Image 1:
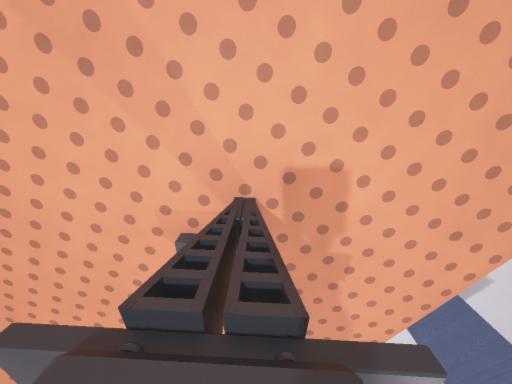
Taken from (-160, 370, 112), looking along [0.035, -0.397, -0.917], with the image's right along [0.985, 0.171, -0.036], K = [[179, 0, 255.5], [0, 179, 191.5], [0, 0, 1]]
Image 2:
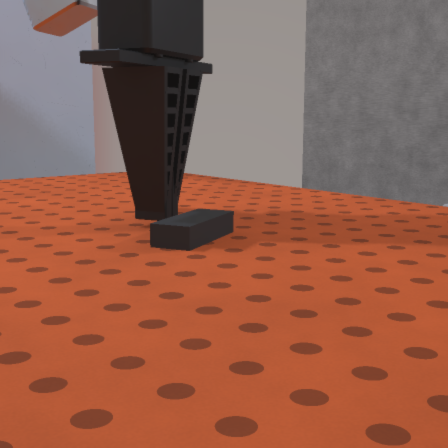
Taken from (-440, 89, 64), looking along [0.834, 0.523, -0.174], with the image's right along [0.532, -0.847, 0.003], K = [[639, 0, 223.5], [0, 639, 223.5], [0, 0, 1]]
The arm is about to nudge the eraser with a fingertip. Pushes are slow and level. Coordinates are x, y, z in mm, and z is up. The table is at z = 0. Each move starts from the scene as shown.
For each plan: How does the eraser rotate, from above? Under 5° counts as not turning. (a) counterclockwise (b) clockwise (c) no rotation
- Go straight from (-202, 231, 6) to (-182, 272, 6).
b
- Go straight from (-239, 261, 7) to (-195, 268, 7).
c
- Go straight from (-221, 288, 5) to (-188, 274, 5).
a
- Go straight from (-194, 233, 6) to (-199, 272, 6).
b
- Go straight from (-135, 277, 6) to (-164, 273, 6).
c
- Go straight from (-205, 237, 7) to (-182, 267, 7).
b
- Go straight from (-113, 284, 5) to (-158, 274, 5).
c
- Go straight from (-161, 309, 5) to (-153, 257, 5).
b
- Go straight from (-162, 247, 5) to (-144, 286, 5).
a
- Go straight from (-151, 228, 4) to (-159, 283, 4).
a
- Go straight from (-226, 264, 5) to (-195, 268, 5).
c
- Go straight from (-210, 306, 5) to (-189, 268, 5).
a
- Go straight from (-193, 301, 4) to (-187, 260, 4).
a
